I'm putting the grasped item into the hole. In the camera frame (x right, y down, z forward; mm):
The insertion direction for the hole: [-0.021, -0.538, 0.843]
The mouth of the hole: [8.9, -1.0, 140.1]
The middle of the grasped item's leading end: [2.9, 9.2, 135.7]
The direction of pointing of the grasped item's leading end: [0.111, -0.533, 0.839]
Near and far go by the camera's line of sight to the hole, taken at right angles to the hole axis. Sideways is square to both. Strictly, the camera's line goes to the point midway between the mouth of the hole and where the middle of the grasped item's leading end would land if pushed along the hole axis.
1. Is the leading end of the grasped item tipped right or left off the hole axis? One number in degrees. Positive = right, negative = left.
7.5
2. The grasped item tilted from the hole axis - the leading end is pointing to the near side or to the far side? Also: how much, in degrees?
Far side, 0.9°
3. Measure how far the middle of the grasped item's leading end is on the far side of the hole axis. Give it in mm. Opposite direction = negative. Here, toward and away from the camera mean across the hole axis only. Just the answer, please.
5.6
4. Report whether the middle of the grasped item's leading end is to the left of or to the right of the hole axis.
Left
